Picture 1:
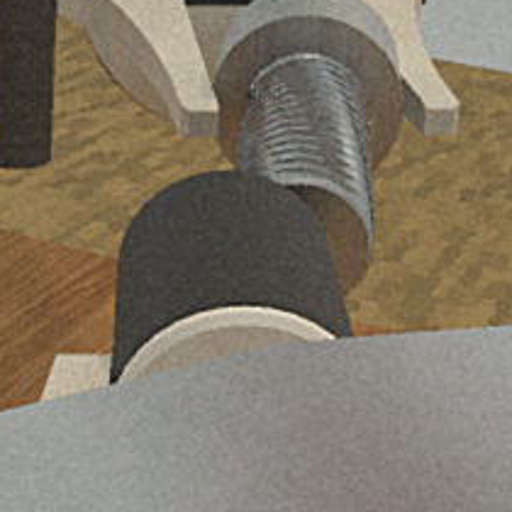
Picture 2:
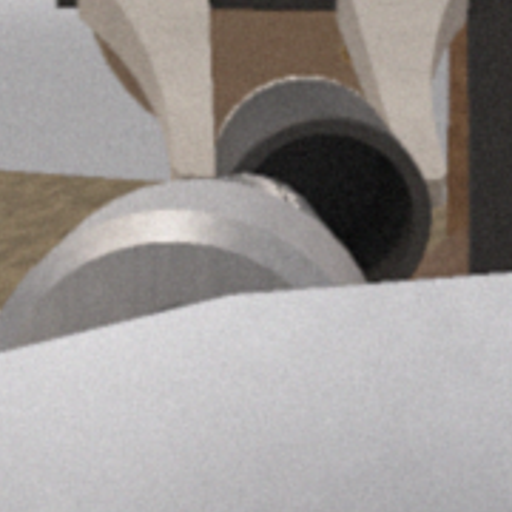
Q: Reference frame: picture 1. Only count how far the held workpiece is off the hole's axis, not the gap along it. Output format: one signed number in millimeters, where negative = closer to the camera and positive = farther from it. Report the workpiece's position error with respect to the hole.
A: 4.0

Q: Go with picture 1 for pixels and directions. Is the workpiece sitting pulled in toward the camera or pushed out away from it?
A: Pushed out away from the camera, 4.0 mm.

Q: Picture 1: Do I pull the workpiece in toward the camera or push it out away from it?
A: Pull it in toward the camera, 4.0 mm.

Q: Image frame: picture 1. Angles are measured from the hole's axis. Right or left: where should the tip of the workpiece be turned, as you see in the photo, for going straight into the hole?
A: right

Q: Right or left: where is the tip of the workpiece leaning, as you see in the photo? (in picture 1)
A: left

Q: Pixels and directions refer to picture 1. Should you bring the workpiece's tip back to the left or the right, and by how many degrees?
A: The right, 7°

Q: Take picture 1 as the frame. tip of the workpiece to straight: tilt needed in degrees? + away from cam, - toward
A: -2°

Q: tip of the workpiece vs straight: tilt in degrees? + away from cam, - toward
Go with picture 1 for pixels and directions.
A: +2°

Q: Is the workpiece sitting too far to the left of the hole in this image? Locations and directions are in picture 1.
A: No
